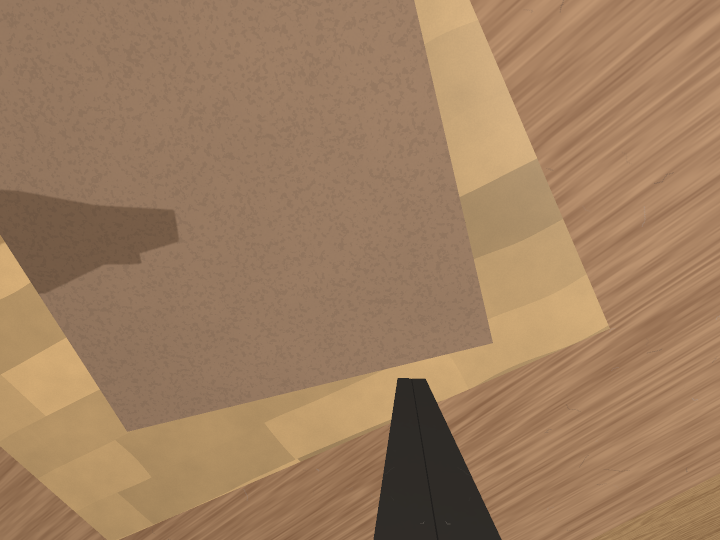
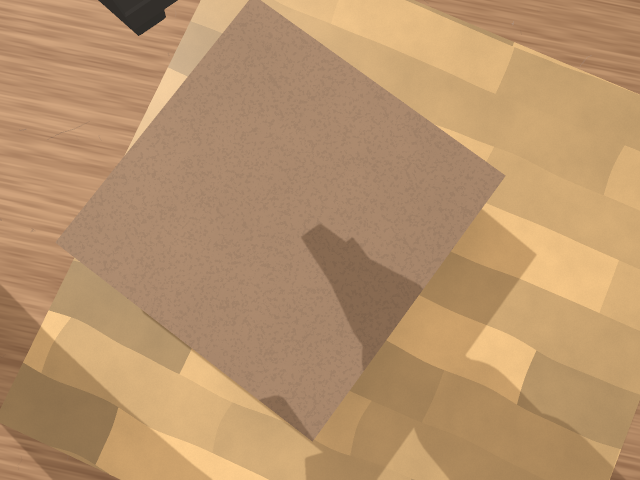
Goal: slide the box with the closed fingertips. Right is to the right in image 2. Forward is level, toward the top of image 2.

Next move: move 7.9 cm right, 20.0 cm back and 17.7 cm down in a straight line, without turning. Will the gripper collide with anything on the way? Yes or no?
Yes
